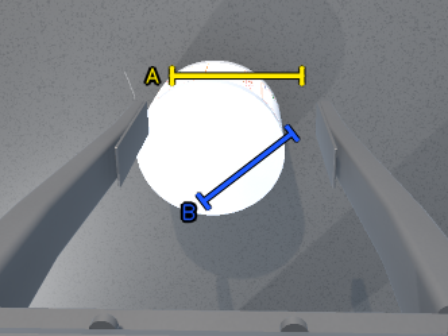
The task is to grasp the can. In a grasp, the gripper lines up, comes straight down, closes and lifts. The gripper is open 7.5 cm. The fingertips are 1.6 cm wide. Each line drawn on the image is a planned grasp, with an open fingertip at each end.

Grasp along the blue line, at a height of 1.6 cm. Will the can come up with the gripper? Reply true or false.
false
